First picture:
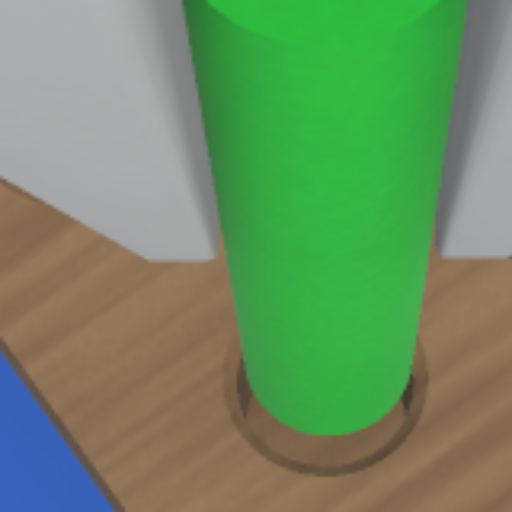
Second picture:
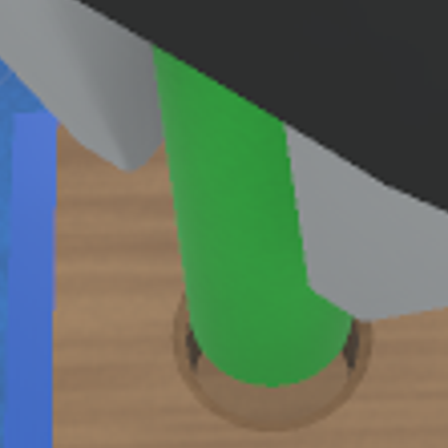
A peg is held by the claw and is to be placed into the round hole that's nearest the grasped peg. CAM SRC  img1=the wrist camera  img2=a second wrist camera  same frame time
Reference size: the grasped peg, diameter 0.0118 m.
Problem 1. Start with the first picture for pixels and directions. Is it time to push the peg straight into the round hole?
Yes. It's lined up and straight, so guide it straight in.
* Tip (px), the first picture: (328,354)
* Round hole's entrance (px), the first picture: (325,376)
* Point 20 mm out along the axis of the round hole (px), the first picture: (323,273)
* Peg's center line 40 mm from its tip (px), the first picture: (325,64)
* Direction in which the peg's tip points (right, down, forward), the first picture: [0.03, 0.27, 0.96]
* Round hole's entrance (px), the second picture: (272,335)
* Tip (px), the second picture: (271,308)
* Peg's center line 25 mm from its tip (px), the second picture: (272,157)
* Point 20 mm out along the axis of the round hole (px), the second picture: (273,231)
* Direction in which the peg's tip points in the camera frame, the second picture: [0.03, 0.27, 0.96]
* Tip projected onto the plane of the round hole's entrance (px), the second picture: (270,332)
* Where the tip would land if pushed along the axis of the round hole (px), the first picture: (328,378)
